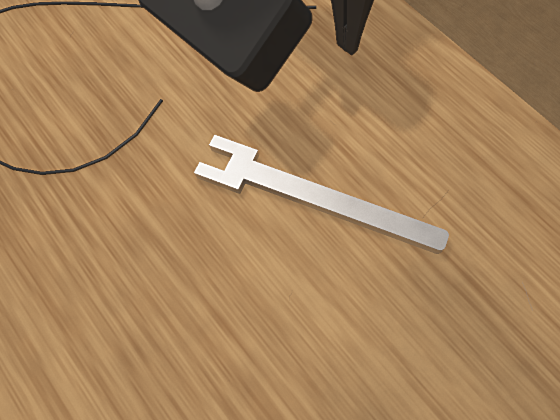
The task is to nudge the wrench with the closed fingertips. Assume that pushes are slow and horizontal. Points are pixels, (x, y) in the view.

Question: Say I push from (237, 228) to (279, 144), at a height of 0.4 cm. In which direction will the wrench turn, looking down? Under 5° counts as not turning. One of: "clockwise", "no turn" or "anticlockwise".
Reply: clockwise

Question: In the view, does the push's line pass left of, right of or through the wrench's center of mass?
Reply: Left of it
